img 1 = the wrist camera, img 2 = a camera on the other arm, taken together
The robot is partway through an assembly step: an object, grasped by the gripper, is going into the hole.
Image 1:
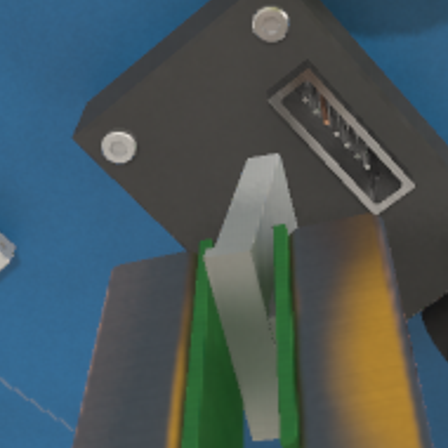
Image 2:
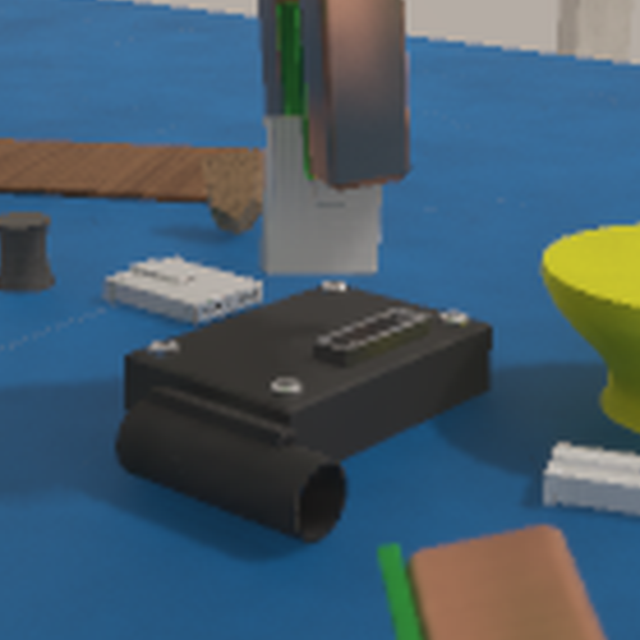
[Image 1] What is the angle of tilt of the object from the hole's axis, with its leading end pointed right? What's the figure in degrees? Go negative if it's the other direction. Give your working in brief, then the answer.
Leading end at [280, 226]
20 mm back along its center line: [262, 301]
If it were straight, that would be at [284, 312]
The difference has a component of 20.0 px left
At about 7.94 px/mm, that's 20.0 / 7.94 = 2.5 mm
Its back end leans asin(2.5 / 20) = 7° that way, so its leading end points right
=> +7
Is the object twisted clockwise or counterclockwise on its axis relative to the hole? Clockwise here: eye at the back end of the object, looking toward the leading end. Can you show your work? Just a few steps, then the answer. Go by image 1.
Across its leading end, its midline runs from [264, 229] to [297, 224]
Matched to the hole, that would run from [267, 235] to [293, 217]
So it's rolled about 27° clockwise
=> Clockwise
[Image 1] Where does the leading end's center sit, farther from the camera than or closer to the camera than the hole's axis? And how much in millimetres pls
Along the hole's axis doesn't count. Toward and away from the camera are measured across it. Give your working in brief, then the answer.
Image 1: leading end at [280, 226], hole at [342, 144]
Image 2: leading end at [318, 272], hole at [373, 328]
Let g be the gap along the axis, d the offset away from image 1's camera, and s the offset to the right in image 1
s ≈ -10.6 mm
In image 1 it looks 10.2 mm out along the axis: 0.46 g + 0.89 d + 0.07 s = 10.2
In image 2 it looks 10.7 mm out along the axis: 0.94 g - 0.1 d - 0.32 s = 10.7
Solving: g = 8.6 mm, d = 7.8 mm
=> Farther, 7.8 mm
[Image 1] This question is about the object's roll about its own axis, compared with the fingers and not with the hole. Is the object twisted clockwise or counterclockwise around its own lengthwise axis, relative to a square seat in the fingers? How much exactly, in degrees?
Clockwise, 1 deg
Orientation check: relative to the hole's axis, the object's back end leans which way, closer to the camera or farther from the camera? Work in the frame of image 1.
Closer
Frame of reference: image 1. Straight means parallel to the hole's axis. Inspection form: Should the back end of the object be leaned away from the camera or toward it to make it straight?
The back end should be leaned 5° away from the camera.
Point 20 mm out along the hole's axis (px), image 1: [356, 212]
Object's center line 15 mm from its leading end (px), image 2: [322, 196]
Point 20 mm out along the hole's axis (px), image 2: [375, 227]
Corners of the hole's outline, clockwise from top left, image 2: [322, 340], [399, 310], [422, 316], [345, 347]
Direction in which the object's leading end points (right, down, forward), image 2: [-0.04, 0.99, 0.15]
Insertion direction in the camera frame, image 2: [0.02, 0.96, 0.28]
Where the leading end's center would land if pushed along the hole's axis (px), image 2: [318, 314]
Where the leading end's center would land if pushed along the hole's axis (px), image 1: [279, 196]
